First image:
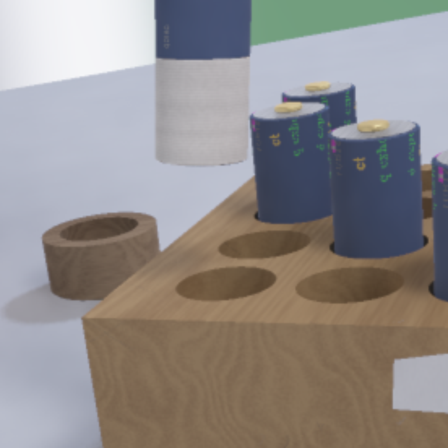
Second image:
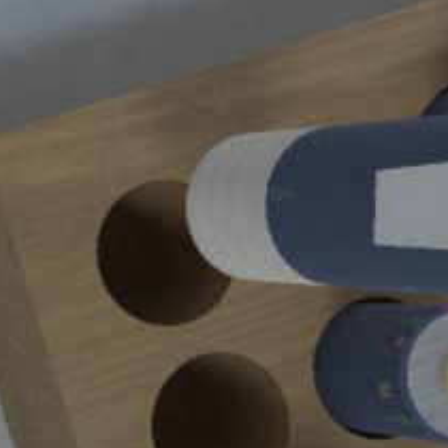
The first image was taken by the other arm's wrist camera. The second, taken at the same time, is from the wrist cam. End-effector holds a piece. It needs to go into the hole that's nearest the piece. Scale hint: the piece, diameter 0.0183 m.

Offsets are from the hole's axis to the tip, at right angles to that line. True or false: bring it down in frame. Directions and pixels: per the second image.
True
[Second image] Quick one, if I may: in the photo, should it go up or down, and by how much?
Down, 4.6 mm
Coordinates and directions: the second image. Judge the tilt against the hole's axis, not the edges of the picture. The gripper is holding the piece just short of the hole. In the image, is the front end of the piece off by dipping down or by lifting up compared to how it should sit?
up
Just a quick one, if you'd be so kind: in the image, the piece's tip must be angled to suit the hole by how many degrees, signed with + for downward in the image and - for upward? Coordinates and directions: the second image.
+4.1°
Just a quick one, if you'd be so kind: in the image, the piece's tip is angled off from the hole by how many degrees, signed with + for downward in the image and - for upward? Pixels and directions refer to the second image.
-4.1°
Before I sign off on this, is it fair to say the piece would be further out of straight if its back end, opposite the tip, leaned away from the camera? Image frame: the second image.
Yes
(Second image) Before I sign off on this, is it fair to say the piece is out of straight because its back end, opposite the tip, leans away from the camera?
Yes
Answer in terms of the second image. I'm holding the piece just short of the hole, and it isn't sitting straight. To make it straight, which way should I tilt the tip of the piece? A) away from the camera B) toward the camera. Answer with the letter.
A
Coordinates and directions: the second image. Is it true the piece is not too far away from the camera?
No
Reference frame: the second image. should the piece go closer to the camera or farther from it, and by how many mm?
closer to the camera, 3.2 mm
